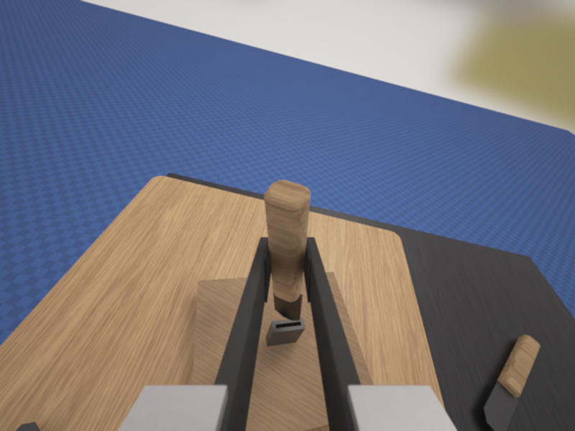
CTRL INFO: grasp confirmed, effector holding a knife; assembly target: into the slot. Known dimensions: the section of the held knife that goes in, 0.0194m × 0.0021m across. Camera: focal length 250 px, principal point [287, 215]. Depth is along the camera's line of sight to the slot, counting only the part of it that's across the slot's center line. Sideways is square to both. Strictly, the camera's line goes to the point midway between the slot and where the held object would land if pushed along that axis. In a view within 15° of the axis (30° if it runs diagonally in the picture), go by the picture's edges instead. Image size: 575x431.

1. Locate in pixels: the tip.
[287, 317]
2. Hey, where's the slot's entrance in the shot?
[288, 324]
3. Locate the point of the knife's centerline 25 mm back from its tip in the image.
[287, 303]
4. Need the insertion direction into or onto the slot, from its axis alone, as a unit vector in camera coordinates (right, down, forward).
[-0.20, 0.69, 0.69]
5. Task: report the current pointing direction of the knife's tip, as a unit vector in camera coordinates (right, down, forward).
[0.00, 0.68, 0.74]
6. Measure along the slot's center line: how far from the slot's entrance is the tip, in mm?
11.0 mm
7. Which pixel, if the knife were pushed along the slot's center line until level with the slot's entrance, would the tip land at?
[284, 323]
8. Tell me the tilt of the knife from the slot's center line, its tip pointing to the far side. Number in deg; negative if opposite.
7
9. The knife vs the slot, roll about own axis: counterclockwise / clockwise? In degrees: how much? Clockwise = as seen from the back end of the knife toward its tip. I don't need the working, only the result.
35° clockwise
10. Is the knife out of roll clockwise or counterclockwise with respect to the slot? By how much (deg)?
35° clockwise
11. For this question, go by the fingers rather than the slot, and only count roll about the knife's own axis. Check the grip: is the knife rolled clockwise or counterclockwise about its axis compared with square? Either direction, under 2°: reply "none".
Clockwise
